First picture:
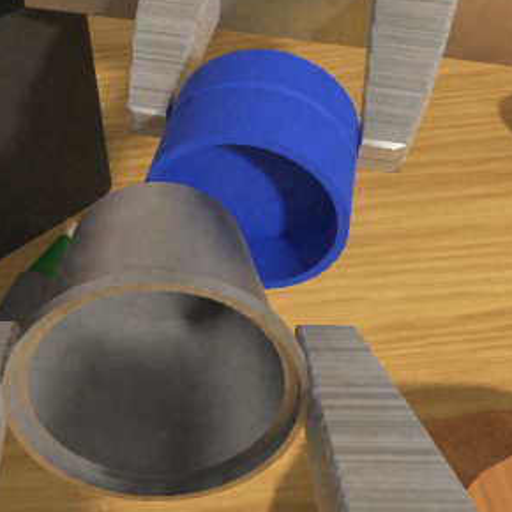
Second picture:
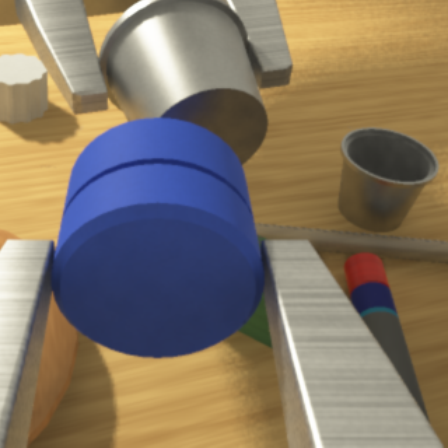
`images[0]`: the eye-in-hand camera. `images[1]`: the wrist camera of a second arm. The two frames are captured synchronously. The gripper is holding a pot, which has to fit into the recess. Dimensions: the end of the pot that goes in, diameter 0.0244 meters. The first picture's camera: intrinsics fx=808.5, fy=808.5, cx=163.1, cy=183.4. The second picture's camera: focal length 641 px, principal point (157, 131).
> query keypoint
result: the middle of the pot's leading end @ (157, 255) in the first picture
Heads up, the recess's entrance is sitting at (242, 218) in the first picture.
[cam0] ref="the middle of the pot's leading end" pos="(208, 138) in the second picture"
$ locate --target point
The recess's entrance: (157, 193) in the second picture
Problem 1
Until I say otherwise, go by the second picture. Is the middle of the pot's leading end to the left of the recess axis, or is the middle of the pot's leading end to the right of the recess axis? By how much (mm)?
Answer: 10.0 mm right

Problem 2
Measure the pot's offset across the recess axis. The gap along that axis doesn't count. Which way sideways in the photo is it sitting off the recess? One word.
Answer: right

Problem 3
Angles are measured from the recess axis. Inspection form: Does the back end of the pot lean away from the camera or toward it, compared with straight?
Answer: The back end leans 11° toward the camera.

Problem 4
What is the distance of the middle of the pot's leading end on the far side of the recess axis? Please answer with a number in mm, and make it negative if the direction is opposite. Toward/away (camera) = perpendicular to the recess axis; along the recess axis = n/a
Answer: -2.5

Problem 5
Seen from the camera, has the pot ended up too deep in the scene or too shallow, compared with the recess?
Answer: Too shallow

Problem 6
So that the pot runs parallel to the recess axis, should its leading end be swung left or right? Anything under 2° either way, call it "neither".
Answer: Left

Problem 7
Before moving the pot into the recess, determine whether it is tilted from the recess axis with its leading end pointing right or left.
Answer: Right

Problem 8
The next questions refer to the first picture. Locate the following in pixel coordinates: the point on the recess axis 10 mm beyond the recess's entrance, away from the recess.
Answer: (230, 265)

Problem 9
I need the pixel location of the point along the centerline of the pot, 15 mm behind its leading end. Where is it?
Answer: (156, 329)

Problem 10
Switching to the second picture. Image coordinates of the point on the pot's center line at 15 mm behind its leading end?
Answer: (187, 90)

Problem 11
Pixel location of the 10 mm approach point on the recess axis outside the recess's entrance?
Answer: (157, 161)

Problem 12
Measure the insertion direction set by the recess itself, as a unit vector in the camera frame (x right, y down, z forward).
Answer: [0.00, 0.53, -0.85]

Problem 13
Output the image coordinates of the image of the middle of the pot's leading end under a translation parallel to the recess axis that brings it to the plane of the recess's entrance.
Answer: (213, 179)

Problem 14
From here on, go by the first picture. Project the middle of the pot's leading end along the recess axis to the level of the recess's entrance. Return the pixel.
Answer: (179, 192)

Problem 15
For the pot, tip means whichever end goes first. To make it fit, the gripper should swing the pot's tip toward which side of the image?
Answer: Right
